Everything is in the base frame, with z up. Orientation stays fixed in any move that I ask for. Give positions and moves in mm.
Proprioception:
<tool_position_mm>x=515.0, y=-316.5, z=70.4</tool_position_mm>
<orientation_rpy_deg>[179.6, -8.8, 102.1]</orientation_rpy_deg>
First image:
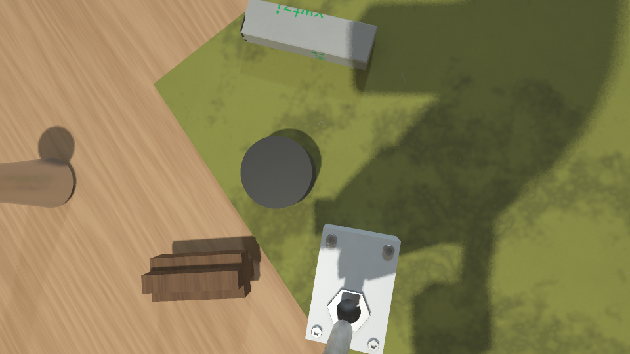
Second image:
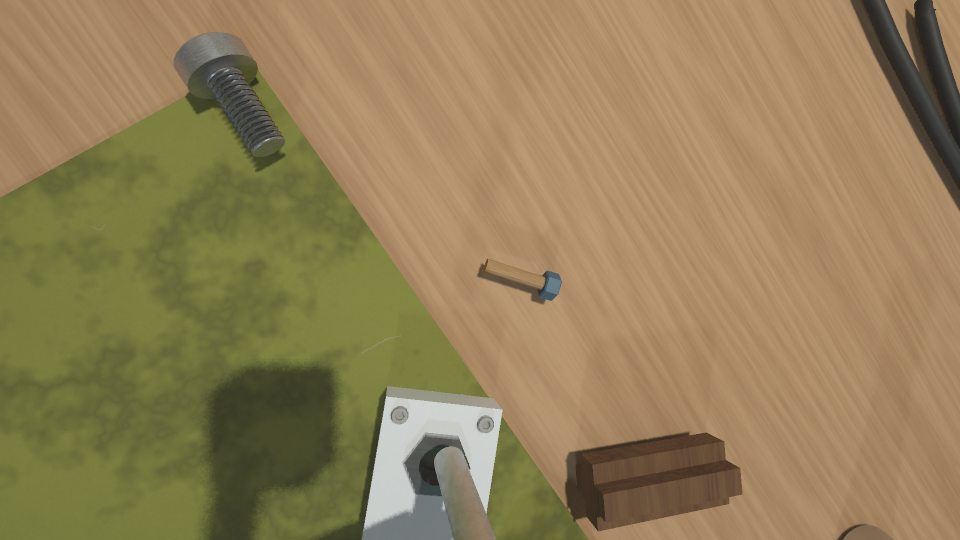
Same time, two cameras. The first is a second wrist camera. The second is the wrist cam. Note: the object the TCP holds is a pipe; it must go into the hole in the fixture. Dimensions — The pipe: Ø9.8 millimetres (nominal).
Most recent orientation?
[179.6, -8.8, 102.1]
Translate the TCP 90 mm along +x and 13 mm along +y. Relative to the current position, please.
x=90.0, y=13.0, z=0.0
